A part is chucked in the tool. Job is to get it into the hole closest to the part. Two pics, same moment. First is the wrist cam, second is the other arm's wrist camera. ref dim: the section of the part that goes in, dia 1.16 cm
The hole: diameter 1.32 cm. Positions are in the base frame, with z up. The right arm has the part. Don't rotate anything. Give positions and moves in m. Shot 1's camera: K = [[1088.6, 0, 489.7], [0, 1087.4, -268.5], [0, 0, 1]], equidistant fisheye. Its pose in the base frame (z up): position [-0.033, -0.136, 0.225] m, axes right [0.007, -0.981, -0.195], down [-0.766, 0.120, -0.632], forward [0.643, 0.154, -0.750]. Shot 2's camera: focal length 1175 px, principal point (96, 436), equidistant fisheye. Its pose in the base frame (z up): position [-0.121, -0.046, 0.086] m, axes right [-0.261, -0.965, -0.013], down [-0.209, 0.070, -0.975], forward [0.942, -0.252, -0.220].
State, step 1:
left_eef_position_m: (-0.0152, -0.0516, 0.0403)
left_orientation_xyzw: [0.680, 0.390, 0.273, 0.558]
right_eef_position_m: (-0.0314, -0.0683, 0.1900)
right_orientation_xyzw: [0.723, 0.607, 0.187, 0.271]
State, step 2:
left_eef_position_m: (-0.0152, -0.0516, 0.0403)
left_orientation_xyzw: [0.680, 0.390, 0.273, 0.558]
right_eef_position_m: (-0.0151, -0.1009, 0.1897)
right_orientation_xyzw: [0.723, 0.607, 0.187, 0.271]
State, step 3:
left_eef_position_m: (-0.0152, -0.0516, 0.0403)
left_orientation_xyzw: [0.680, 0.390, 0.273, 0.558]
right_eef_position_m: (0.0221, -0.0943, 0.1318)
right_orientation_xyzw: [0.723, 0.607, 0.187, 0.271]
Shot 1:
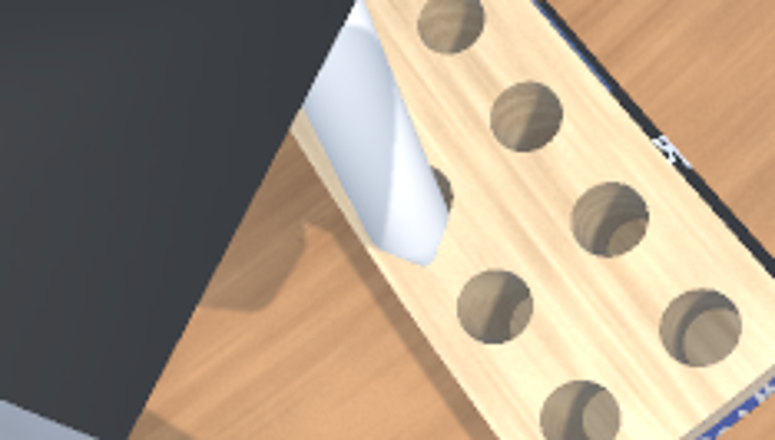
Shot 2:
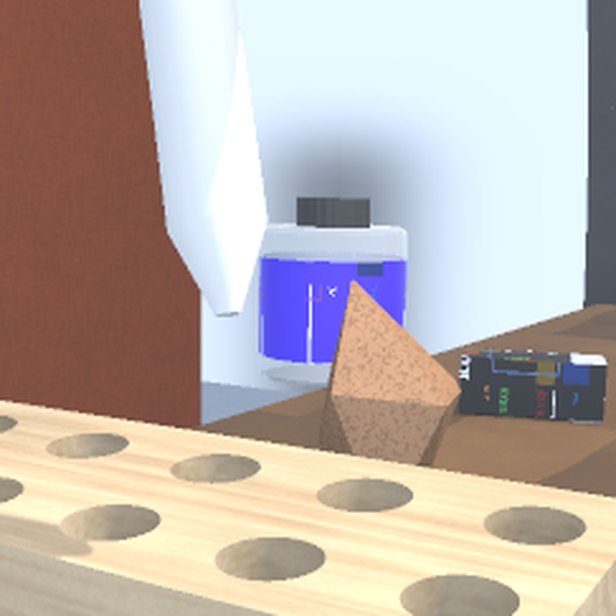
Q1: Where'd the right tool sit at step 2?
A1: (-0.0151, -0.1009, 0.1897)
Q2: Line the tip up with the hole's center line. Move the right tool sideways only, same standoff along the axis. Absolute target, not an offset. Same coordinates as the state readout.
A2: (0.0179, -0.0968, 0.1318)
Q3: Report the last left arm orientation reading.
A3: [0.680, 0.390, 0.273, 0.558]
